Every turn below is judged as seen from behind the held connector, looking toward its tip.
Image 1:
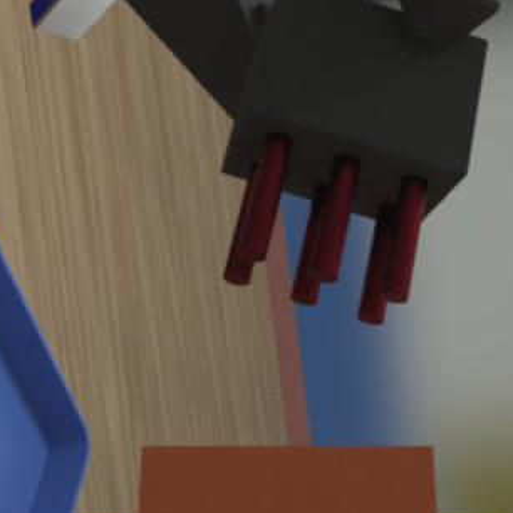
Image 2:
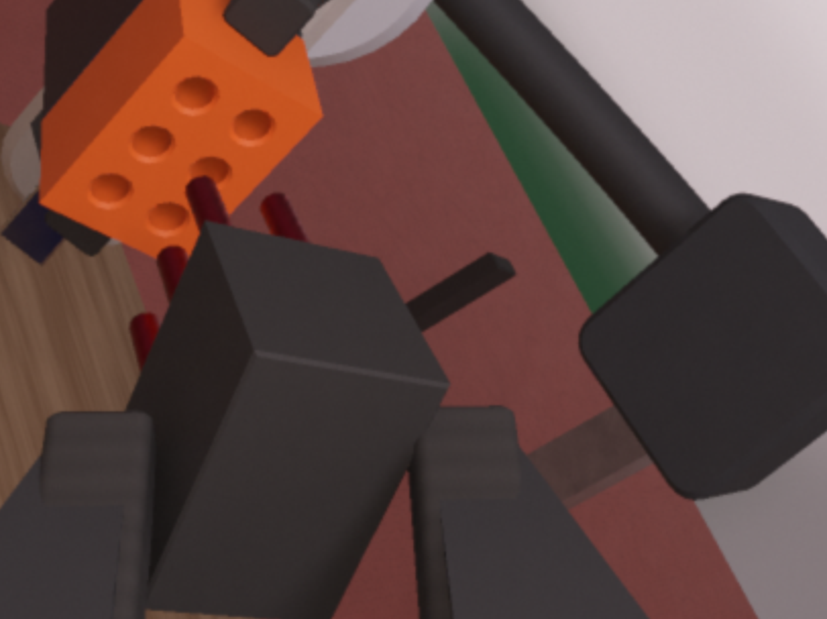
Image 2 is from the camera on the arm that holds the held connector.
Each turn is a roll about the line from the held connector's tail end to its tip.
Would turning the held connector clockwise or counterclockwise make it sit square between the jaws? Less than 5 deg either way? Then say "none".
Counterclockwise
